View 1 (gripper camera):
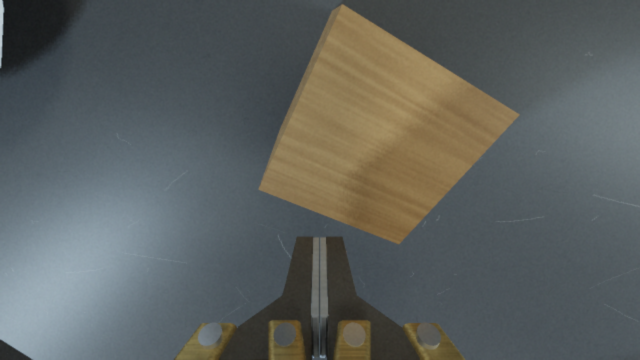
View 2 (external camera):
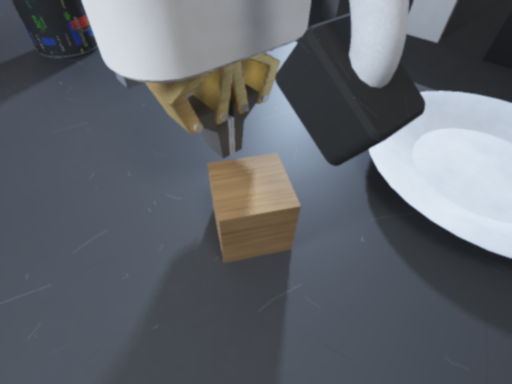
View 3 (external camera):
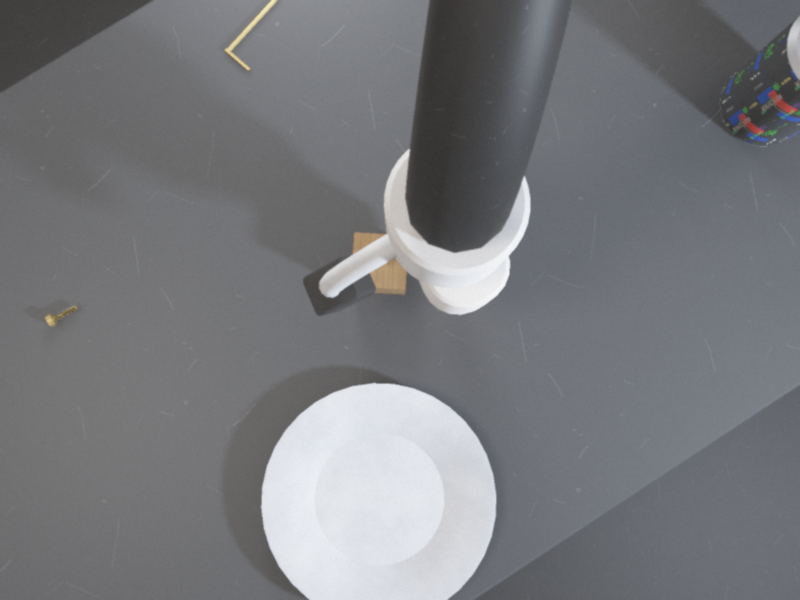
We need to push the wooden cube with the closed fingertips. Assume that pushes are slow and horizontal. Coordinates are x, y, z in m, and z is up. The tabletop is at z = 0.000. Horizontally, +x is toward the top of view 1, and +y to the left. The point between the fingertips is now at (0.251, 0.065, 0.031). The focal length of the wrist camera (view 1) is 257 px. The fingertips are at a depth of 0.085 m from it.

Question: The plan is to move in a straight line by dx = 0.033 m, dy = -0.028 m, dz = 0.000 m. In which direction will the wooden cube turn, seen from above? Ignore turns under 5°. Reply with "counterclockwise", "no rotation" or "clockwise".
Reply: counterclockwise

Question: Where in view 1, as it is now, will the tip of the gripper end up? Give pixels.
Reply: (425, 174)

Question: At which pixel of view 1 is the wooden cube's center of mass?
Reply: (364, 123)

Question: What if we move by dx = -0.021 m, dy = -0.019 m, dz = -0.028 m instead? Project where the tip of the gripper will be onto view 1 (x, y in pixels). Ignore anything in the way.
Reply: (359, 242)

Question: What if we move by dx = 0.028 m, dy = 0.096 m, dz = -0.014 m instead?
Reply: (18, 164)

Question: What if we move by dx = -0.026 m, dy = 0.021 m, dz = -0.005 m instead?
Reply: (266, 294)
